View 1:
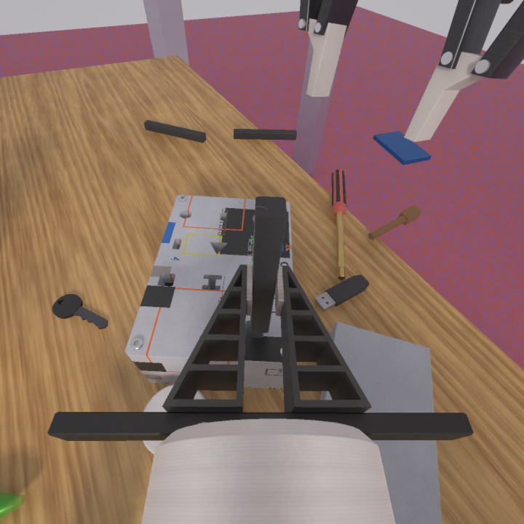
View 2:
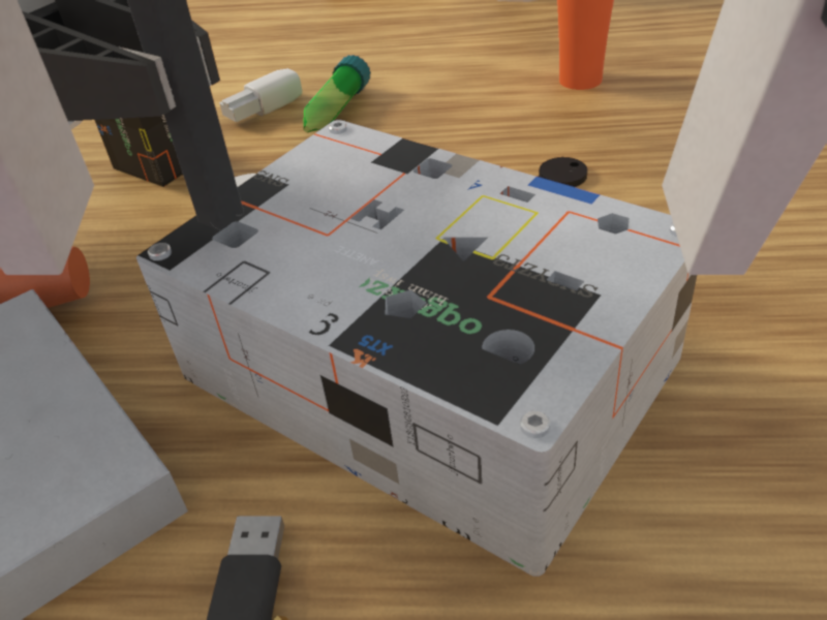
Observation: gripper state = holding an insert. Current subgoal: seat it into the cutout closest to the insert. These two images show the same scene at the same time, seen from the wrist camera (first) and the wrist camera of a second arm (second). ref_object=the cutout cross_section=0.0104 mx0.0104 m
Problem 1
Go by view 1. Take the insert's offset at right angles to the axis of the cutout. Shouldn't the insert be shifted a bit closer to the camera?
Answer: No
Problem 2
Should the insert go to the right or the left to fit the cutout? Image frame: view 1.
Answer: It should go to the left.
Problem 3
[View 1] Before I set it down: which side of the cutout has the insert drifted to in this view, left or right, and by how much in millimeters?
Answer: Right, 2 millimeters
